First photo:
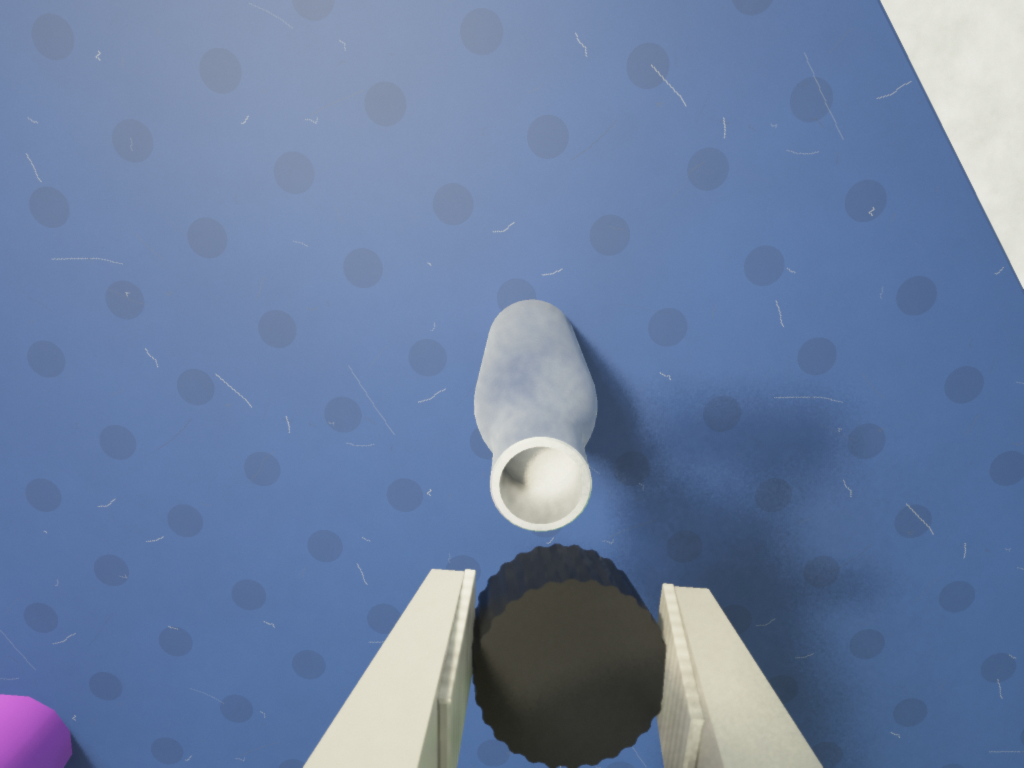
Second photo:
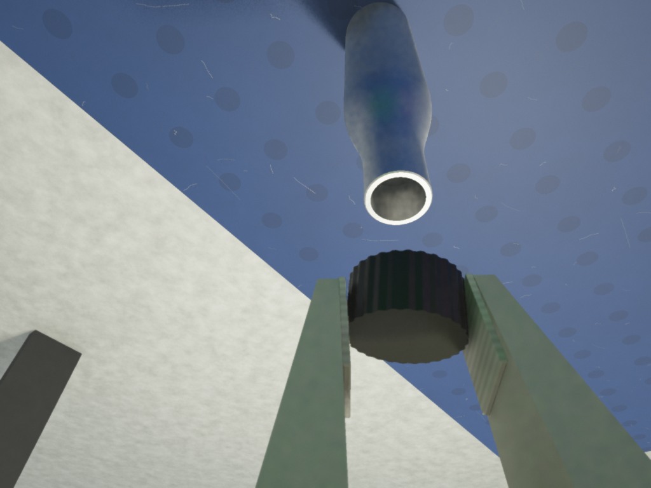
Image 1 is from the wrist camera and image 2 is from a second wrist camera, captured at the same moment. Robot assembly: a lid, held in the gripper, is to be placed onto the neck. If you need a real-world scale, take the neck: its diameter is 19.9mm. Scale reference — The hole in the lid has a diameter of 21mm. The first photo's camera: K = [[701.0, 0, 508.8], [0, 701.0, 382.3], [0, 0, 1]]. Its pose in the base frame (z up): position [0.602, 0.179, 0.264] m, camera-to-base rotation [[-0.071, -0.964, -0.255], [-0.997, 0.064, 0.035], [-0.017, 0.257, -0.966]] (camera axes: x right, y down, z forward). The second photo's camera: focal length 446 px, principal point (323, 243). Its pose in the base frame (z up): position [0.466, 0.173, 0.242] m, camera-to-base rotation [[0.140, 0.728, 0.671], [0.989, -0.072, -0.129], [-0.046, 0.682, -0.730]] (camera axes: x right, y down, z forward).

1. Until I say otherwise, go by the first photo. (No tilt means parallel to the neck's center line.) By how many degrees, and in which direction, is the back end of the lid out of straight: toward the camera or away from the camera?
9°, toward the camera
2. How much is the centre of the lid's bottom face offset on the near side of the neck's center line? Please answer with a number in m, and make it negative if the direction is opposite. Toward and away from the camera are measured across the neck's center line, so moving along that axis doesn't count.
-0.0059
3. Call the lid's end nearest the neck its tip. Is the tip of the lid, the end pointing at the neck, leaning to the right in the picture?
No
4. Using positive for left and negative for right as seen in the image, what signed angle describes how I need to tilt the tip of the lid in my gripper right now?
-6°
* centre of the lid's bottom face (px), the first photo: (557, 627)
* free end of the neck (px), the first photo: (540, 485)
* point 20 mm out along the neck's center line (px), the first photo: (544, 533)
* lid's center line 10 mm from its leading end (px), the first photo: (568, 661)
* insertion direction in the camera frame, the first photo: [0.02, -0.26, 0.97]
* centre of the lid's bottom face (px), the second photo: (405, 283)
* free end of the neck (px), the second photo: (398, 199)
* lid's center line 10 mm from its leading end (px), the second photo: (405, 323)
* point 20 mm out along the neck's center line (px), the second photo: (403, 247)
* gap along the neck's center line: 0.0377 m
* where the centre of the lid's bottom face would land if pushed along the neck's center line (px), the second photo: (393, 183)
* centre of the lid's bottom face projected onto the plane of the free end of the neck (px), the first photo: (548, 513)
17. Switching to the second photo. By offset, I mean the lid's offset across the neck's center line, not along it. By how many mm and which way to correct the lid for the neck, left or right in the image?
0.7 mm right
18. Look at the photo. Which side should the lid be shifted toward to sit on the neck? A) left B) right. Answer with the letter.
B
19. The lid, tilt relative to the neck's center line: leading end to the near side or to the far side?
near side
